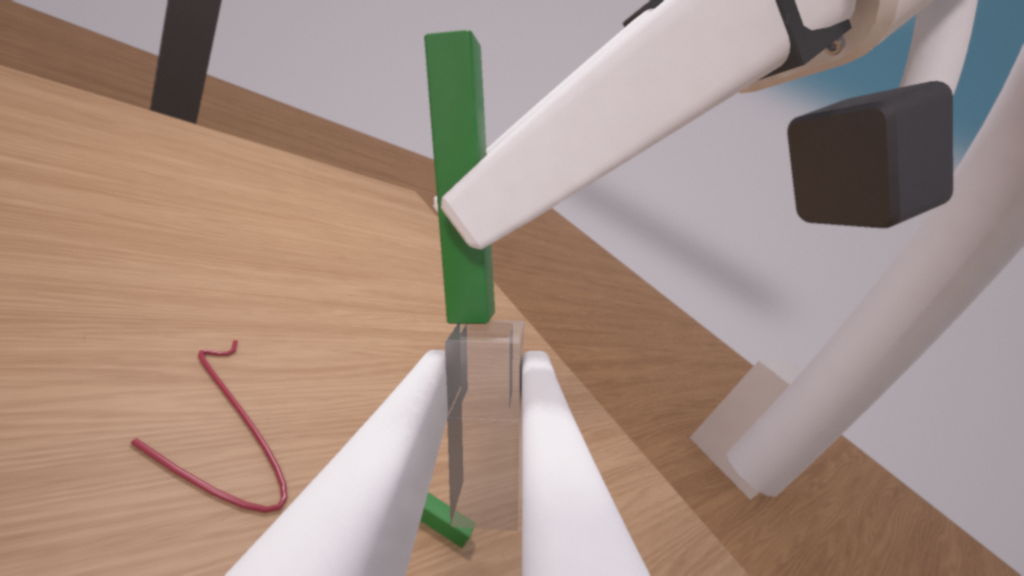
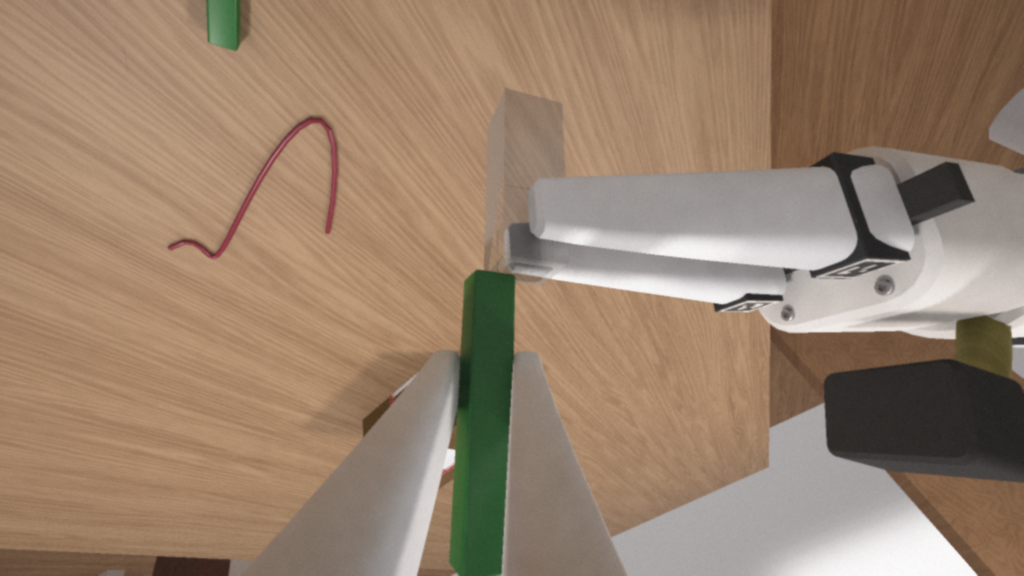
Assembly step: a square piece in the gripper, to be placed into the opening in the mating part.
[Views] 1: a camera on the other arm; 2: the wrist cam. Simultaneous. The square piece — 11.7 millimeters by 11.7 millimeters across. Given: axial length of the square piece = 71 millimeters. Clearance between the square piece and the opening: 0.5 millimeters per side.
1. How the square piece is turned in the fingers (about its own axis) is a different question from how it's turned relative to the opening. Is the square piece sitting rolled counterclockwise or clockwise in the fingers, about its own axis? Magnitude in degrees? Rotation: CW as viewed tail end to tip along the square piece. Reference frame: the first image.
clockwise, 24°
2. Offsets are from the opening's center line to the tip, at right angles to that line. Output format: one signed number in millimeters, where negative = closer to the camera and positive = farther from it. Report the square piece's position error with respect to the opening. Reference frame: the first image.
9.2
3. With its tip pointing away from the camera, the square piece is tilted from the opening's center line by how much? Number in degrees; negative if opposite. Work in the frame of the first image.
-1
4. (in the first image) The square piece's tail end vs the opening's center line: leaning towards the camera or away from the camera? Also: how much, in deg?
away, 1°
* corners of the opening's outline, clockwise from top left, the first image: [467, 321], [513, 323], [509, 338], [458, 336]
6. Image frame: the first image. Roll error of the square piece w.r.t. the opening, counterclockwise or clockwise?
clockwise
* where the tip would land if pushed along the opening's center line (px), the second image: [489, 276]
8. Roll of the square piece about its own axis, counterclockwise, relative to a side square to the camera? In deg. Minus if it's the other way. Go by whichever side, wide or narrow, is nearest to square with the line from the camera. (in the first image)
-14
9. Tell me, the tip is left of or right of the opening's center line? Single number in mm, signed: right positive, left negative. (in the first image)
-4.1
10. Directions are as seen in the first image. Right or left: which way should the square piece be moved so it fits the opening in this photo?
right
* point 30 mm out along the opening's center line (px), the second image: [525, 384]
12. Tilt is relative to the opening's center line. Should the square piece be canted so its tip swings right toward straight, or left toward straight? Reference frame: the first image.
Left
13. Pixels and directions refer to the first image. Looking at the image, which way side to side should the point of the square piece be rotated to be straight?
Left
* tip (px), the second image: [489, 277]
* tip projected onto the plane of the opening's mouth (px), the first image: [471, 319]
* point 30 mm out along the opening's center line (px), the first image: [486, 213]
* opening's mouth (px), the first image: [487, 329]
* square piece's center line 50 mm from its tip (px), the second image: [482, 470]
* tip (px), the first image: [471, 318]
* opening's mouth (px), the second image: [524, 273]
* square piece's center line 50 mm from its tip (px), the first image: [459, 130]
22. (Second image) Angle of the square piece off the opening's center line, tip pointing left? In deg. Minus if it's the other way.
-1
